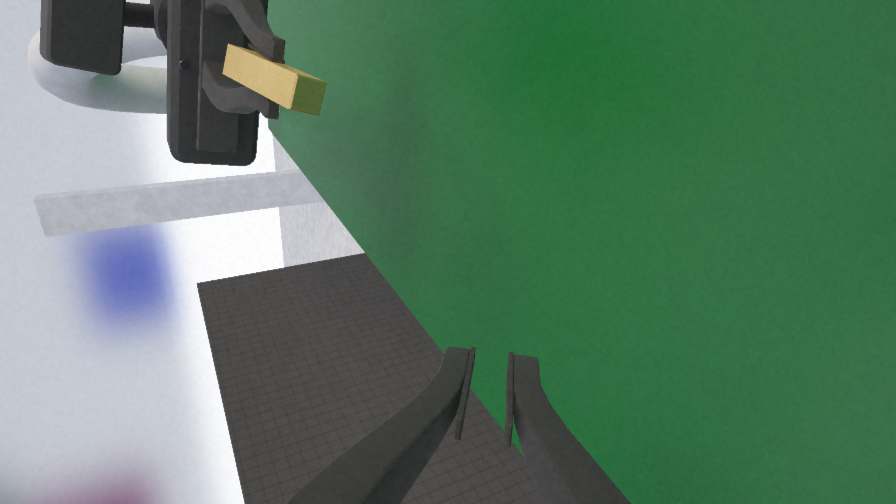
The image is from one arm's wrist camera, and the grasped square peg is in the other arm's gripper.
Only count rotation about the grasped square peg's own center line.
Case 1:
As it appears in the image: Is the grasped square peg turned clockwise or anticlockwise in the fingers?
Clockwise
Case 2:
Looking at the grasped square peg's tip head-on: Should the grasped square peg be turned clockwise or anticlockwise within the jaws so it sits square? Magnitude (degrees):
Anticlockwise, 8°
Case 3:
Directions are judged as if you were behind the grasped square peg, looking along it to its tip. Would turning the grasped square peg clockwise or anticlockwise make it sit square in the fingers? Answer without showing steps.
Clockwise
